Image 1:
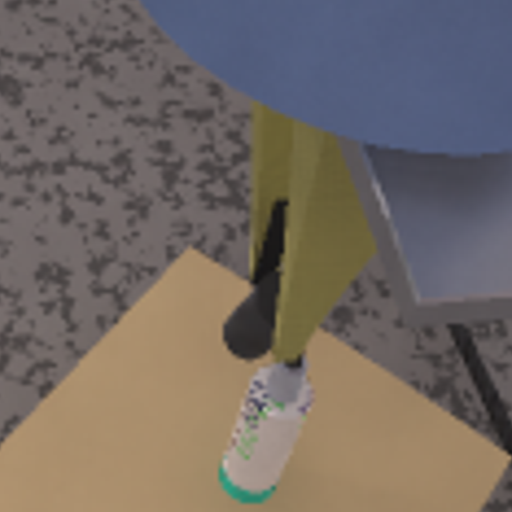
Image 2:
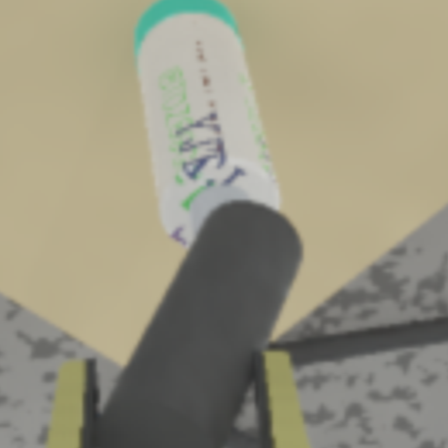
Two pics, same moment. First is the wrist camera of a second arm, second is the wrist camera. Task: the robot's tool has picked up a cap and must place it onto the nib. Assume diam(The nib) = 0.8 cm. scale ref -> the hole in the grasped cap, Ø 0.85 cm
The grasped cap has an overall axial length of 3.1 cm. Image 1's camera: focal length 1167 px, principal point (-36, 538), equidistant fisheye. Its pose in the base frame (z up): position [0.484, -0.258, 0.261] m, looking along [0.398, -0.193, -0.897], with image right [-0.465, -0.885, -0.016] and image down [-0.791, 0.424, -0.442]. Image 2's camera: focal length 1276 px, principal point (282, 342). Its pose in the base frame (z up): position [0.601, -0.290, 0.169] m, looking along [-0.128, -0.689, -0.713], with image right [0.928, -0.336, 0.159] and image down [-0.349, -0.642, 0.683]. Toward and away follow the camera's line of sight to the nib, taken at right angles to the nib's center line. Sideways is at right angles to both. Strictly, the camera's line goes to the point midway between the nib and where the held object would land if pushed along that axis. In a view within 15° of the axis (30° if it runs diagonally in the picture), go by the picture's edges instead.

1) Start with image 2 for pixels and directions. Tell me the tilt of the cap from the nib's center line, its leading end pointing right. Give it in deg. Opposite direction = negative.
+23
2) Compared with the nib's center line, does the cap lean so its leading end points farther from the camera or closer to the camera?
farther
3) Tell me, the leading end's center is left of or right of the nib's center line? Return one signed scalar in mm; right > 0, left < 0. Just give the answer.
+2.7
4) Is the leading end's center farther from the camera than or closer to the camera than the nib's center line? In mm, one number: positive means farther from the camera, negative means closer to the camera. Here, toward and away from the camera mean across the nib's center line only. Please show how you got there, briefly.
Image 2: leading end at (252, 243), nib at (240, 306)
Image 1: leading end at (248, 334), nib at (299, 344)
Let g be the gap along the axis, d the offset away from image 2's camera, and s the offset to the right in image 2
s ≈ 2.7 mm
In image 2 it looks -6.2 mm out along the axis: 0.68 g + 0.74 d - 0.01 s = -6.2
In image 1 it looks -10.9 mm across the axis (right is positive): 0.75 d - 0.66 s = -10.9
Solving: g = 4.2 mm, d = -12.2 mm
Answer: -12.2
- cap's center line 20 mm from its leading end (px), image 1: (270, 313)
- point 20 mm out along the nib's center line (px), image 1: (321, 286)
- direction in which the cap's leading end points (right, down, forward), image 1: [0.02, 0.04, 1.00]
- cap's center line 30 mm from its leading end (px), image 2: (159, 437)
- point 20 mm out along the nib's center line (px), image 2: (267, 435)
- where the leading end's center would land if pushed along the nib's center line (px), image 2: (247, 219)
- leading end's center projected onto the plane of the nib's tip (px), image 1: (244, 345)
